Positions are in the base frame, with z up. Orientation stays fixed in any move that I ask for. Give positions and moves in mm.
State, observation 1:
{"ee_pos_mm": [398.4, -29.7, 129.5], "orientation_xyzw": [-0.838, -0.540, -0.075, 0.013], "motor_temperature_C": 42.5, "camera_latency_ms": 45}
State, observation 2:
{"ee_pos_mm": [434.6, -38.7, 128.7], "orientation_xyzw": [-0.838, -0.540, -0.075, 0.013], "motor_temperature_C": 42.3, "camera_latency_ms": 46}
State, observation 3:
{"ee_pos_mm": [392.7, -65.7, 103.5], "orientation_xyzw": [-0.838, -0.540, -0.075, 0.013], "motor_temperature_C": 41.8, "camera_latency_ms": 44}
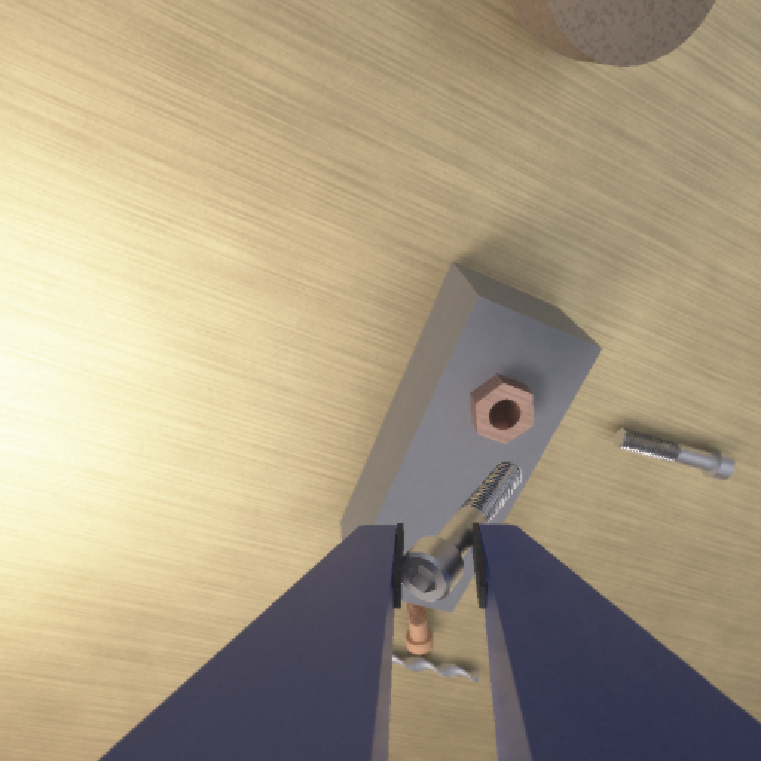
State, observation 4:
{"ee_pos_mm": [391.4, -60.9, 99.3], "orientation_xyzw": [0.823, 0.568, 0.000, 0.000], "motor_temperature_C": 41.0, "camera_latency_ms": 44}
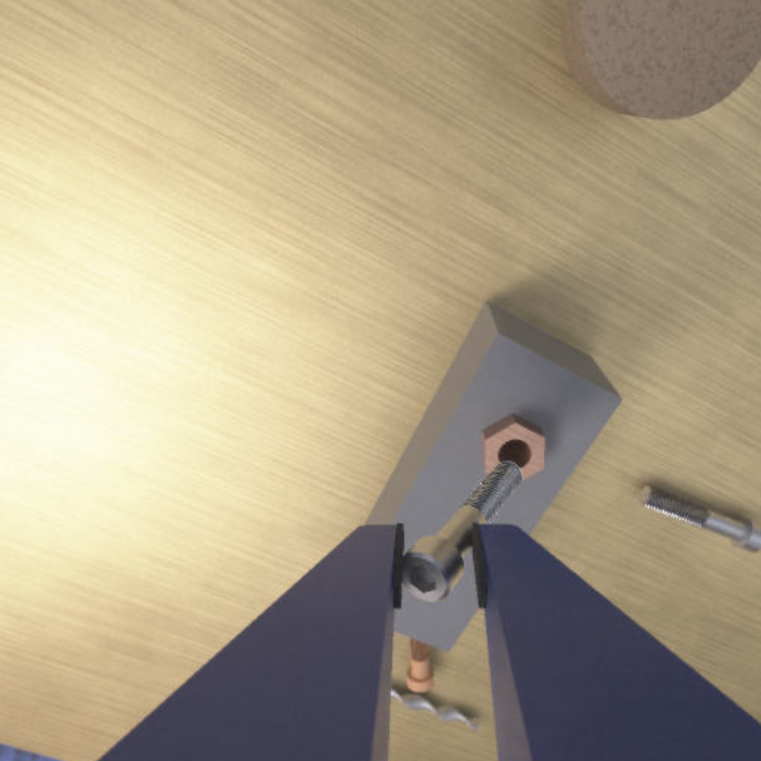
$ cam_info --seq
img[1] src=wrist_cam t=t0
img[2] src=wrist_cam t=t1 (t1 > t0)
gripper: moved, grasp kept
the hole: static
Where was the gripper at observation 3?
[392.7, -65.7, 103.5]
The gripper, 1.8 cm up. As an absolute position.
[391.4, -60.9, 117.3]
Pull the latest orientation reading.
[0.823, 0.568, 0.000, 0.000]
